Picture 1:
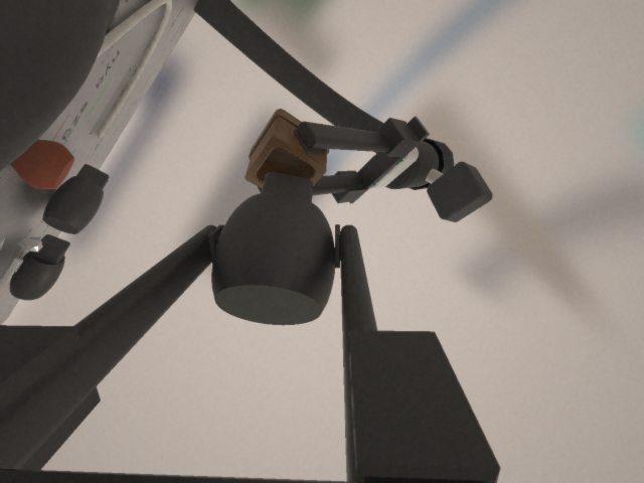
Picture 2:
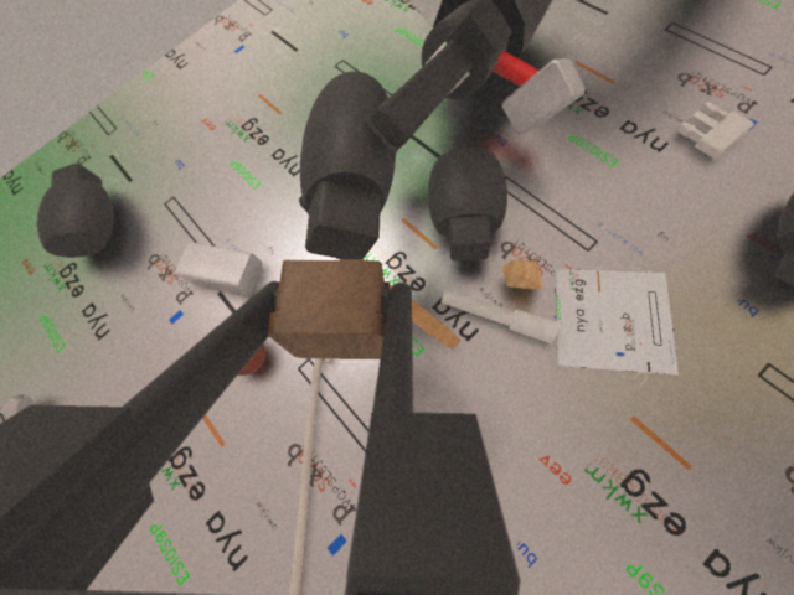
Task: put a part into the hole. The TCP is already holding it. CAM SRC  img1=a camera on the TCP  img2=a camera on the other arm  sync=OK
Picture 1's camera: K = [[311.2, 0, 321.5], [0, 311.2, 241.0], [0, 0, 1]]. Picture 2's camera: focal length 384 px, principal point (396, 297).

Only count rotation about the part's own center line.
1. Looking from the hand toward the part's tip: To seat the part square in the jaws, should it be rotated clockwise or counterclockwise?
counterclockwise
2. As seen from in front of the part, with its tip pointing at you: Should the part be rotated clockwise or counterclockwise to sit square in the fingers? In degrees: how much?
14 degrees clockwise
